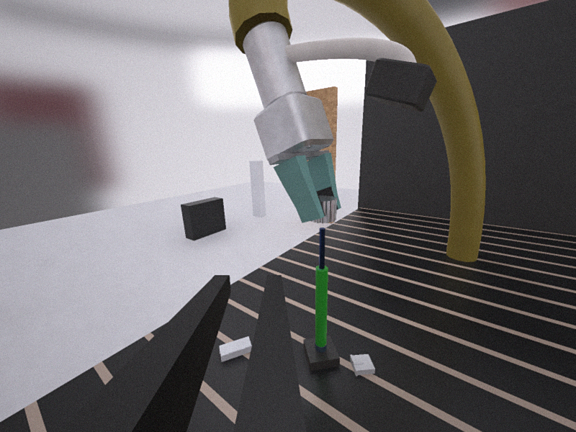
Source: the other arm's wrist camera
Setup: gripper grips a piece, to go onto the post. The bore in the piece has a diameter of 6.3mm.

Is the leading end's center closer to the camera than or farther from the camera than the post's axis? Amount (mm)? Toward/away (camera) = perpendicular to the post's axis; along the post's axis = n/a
Can't tell exactly from this view: somewhere between 2.0 mm closer and 11.0 mm farther. A closer look or another angle would help.

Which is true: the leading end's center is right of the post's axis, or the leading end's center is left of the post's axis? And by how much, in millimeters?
Left, 0.1 mm

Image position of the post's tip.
(322, 228)

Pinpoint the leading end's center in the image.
(322, 219)

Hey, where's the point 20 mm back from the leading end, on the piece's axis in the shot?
(322, 199)

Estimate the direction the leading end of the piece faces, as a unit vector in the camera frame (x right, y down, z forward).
[0.03, 0.96, 0.29]

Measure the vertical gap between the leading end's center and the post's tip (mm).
10.0 mm

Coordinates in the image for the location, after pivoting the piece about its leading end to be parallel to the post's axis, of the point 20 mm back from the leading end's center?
(322, 199)

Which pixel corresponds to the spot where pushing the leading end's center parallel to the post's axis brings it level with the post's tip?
(322, 228)

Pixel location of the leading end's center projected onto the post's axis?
(322, 219)
